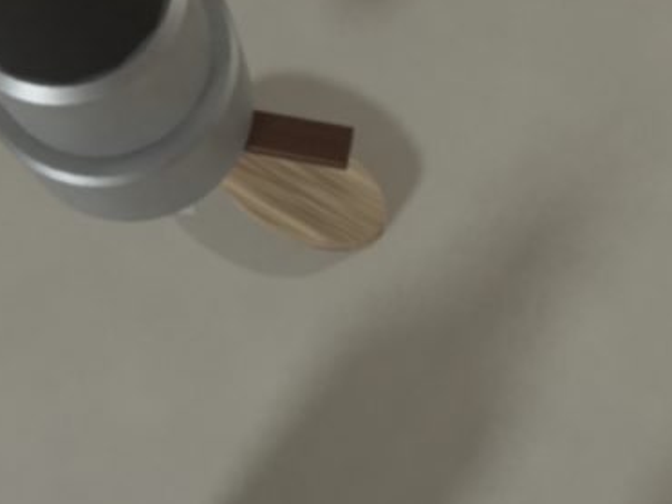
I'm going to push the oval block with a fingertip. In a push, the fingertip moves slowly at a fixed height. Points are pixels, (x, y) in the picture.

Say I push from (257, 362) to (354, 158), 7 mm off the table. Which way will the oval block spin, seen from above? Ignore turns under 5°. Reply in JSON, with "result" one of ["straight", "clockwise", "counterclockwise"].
{"result": "counterclockwise"}
